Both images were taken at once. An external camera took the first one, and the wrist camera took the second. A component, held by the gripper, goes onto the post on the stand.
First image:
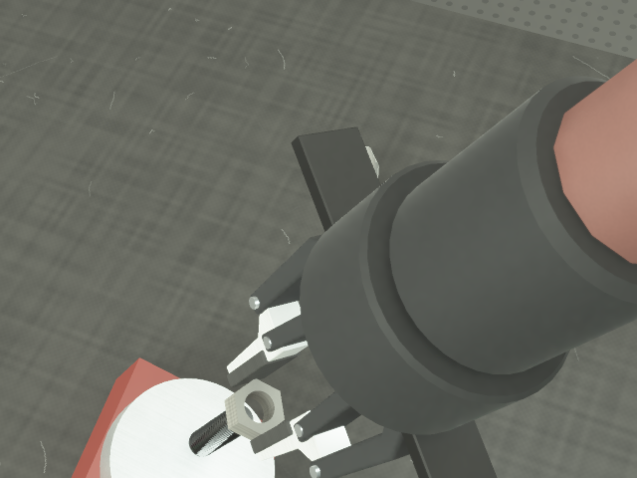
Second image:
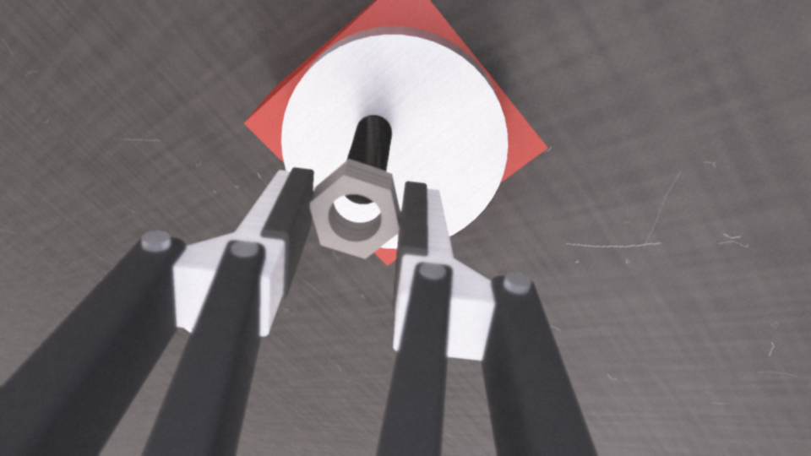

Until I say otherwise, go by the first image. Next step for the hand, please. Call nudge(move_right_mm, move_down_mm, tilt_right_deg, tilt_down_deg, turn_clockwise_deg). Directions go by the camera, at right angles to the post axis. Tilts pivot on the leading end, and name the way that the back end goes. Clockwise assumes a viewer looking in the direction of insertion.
nudge(0.0, -0.1, 0, 0, 0)
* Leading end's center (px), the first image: (248, 413)
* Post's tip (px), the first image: (240, 418)
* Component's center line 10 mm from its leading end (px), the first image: (259, 406)
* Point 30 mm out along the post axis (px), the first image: (271, 398)
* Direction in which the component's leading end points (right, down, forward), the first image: [-0.45, 0.37, 0.81]
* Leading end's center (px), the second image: (358, 199)
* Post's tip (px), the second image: (361, 185)
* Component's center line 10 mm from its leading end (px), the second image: (354, 218)
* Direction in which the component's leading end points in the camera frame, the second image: [0.02, -0.46, 0.89]
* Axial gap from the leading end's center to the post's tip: 8.6 mm
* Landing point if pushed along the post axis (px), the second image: (362, 185)
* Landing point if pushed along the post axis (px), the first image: (240, 418)
